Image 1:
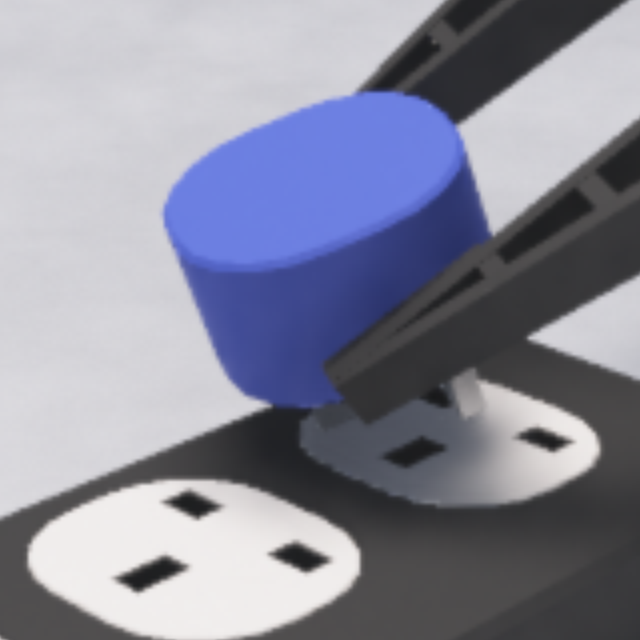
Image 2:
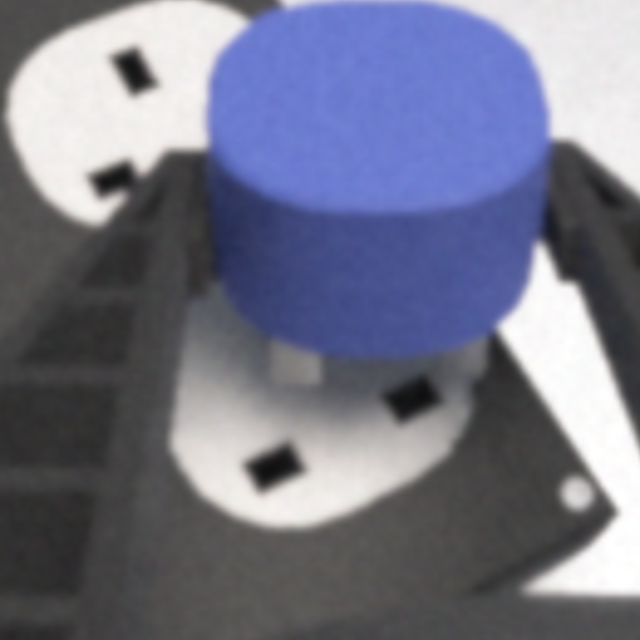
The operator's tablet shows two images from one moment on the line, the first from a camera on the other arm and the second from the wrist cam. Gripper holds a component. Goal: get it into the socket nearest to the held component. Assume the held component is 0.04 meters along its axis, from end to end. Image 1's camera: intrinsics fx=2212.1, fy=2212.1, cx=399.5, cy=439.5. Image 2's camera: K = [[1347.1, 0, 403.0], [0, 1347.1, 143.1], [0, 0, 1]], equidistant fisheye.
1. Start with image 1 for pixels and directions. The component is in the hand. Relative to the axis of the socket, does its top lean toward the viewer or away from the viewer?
toward

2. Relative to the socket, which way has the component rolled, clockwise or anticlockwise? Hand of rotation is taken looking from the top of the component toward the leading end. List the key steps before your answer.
Across its leading end, its midline runs from (318, 427) to (455, 366)
Matched to the socket, that would run from (337, 441) to (435, 353)
So it's rolled about 28° clockwise
=> clockwise

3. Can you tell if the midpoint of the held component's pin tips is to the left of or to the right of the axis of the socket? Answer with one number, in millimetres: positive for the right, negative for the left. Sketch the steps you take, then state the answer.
Leading end at (387, 396), socket at (448, 436)
Gap along the axis ≈ 3.8 mm
Pushed straight in, it lands at (387, 419)
Its miss has a component of 60.9 px to the left
Scale that way ≈ 6.57 px/mm
Offset = 60.9 / 6.57 = 9.3 mm
=> -9.3

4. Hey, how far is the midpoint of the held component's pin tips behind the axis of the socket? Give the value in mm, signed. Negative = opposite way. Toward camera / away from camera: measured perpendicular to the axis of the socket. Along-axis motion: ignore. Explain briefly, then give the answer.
Image 1: leading end at (387, 396), socket at (448, 436)
Image 2: leading end at (373, 322), socket at (311, 377)
Let g be the gap along the axis, d the offset away from image 1's camera, and s the offset to the right in image 1
s ≈ -9.3 mm
In image 1 it looks 5.9 mm out along the axis: 0.9 g + 0.44 d + 0.01 s = 5.9
In image 2 it looks 7.1 mm across the axis (right is positive): 0.99 d - 0.14 s = 7.1
Solving: g = 3.8 mm, d = 5.9 mm
=> 5.9

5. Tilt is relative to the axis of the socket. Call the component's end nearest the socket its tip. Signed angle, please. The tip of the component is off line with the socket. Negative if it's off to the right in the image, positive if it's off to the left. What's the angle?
-16°

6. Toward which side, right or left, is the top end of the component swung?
left
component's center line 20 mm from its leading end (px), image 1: (350, 290)
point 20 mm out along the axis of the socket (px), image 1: (450, 314)
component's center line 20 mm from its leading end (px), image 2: (374, 215)
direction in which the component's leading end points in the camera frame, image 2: [-0.03, 0.79, 0.62]
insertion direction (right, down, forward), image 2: [-0.14, 0.55, 0.83]
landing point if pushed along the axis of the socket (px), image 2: (370, 334)
